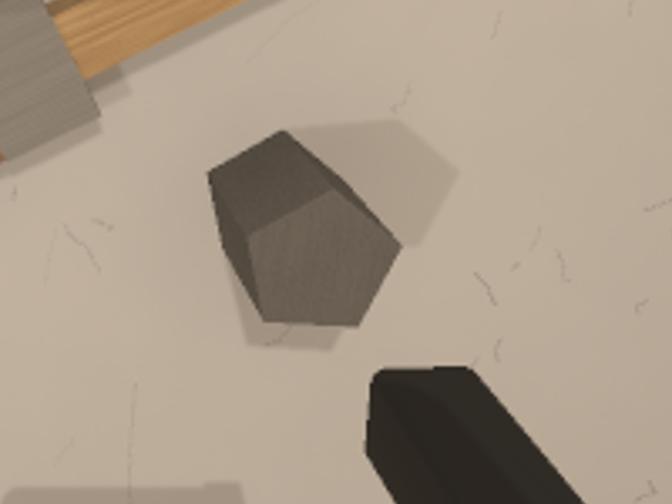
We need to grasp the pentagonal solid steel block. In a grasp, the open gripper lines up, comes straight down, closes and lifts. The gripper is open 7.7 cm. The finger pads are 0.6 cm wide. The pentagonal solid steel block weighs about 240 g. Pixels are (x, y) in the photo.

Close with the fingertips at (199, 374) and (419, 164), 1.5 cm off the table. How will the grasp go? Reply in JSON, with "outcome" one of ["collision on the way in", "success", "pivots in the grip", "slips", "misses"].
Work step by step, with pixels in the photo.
Way in: clear.
The fingers overlap it by 2.1 cm from their tips.
Width at the pads: 2.6 cm
Once gripped, the pads press on it about 20° from head-on.
Weight: about 240 g
Center of mass: (295, 229), 1.3 cm horizontally from the middle of where it's gripped
The pads can hold that.
Answer: {"outcome": "success"}
